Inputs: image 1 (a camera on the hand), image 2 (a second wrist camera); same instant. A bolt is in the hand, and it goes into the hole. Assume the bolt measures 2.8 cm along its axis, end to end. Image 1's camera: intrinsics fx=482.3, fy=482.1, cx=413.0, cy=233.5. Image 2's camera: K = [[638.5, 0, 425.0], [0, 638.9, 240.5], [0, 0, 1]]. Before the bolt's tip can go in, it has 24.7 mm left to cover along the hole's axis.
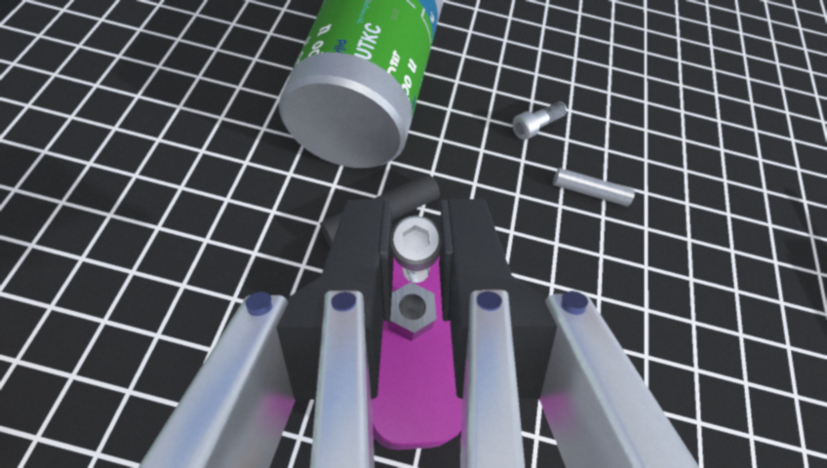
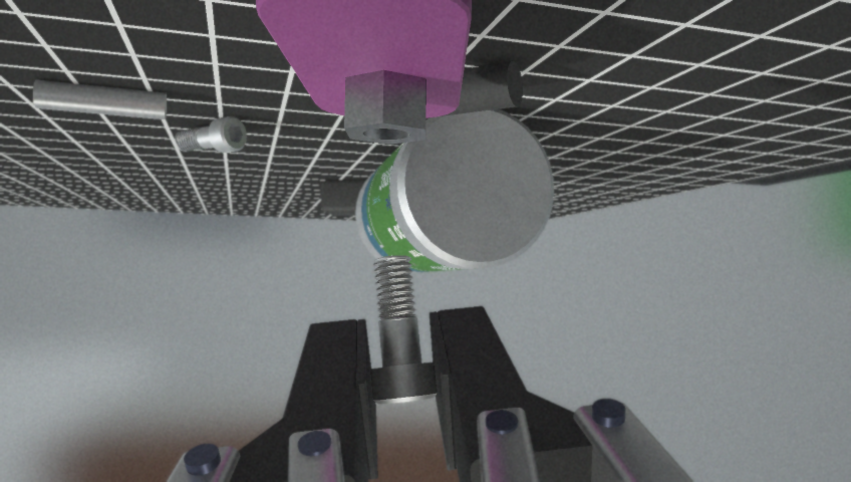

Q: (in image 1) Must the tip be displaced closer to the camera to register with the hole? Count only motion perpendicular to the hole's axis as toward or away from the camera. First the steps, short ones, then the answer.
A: Image 1: tip at [416, 270], hole at [412, 306]
Image 2: tip at [391, 259], hole at [386, 134]
Let g be the gap along the axis, d the offset away from image 1's camera, and s the offset to the right in image 1
s ≈ -2.2 mm
In image 1 it looks 10.5 mm out along the axis: 0.35 g + 0.94 d + 0.02 s = 10.5
In image 2 it looks 24.6 mm out along the axis: 0.97 g + 0.22 d - 0.06 s = 24.6
Solving: g = 24.8 mm, d = 2.0 mm
Answer: yes

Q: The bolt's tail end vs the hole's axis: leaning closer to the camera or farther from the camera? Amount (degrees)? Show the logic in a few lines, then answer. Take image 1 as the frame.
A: Tip at [416, 270]
20 mm back along its center line: [416, 248]
If it were straight, that would be at [425, 238]
The difference has a component of 11.5 px closer to the camera
At about 3.45 px/mm, that's 11.5 / 3.45 = 3.3 mm
Its tail end leans asin(3.3 / 20) = 9° that way, so its tip points farther from the camera
Answer: closer, 9 degrees

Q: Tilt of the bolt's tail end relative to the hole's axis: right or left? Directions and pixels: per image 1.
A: left
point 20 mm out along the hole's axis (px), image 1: [419, 284]
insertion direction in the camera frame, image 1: [-0.11, 0.47, 0.88]
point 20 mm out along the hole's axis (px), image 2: [384, 234]
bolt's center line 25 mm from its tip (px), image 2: [404, 386]
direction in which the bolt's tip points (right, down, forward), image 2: [-0.11, -0.97, 0.20]
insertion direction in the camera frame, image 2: [0.02, -1.00, 0.07]
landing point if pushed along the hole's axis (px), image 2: [394, 137]
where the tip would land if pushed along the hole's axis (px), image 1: [407, 299]
